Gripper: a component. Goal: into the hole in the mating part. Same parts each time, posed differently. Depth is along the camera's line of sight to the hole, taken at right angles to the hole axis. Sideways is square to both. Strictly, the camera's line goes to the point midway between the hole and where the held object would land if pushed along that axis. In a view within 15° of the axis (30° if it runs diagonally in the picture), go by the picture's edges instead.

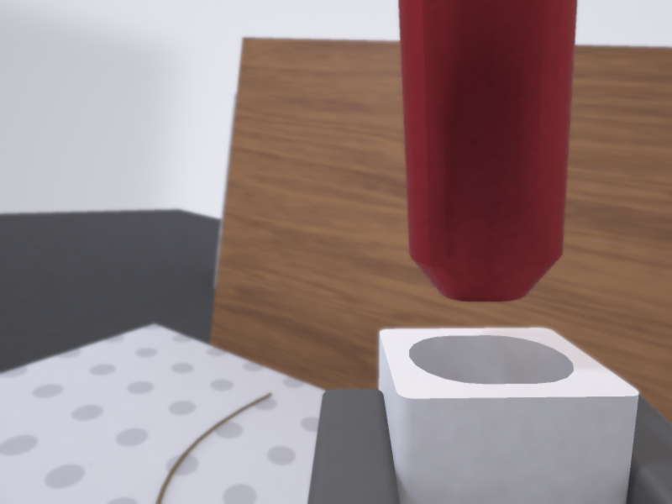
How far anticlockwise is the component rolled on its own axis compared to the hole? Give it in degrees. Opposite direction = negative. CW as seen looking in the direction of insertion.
-12

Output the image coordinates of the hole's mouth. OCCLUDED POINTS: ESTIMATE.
(487, 356)

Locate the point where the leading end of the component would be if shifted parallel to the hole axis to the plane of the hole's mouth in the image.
(479, 348)

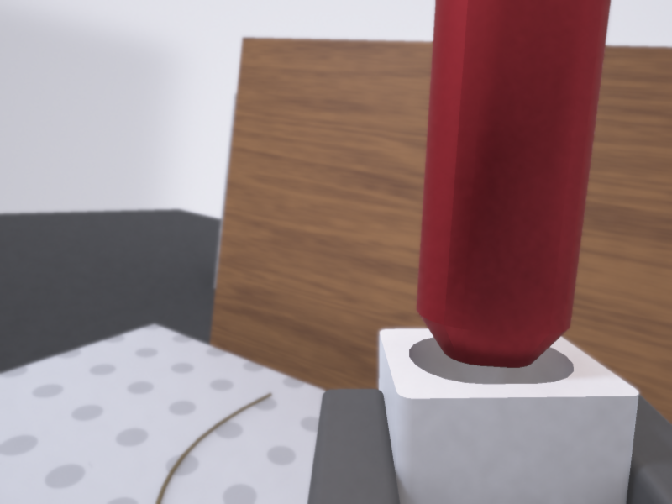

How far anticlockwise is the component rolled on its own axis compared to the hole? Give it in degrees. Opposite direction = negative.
-5

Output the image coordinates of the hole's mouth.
(487, 356)

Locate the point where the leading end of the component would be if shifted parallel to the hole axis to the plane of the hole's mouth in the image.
(486, 356)

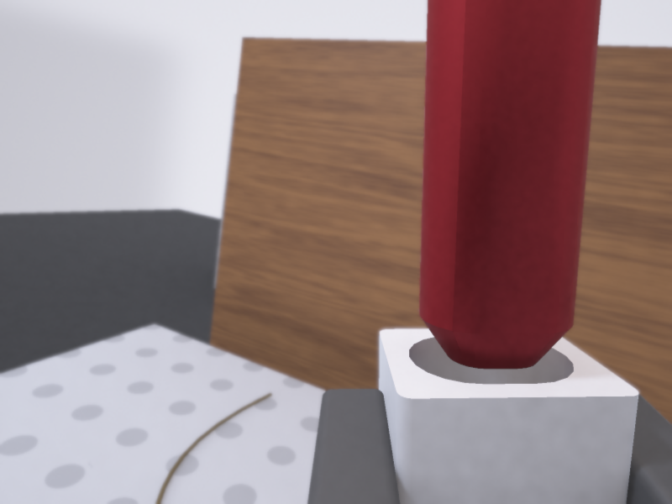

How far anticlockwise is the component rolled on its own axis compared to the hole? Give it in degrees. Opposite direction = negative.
0

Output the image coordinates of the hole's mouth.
(487, 356)

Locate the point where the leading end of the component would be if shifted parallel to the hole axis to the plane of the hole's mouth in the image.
(490, 357)

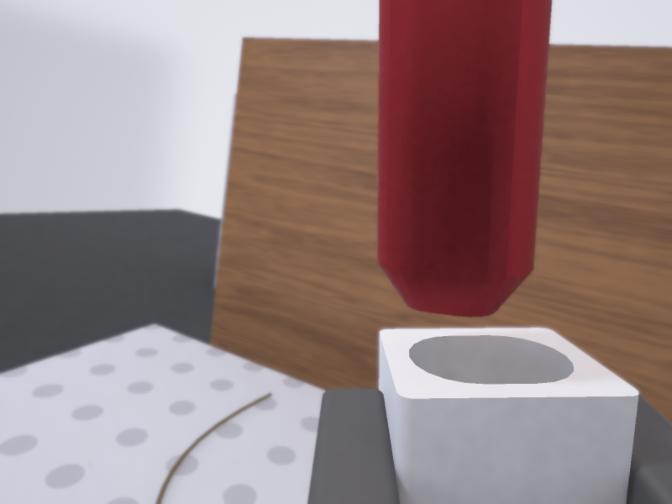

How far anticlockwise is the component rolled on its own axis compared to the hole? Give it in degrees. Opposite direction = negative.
-25

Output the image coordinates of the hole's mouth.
(487, 356)

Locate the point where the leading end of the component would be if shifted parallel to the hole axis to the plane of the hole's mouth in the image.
(447, 358)
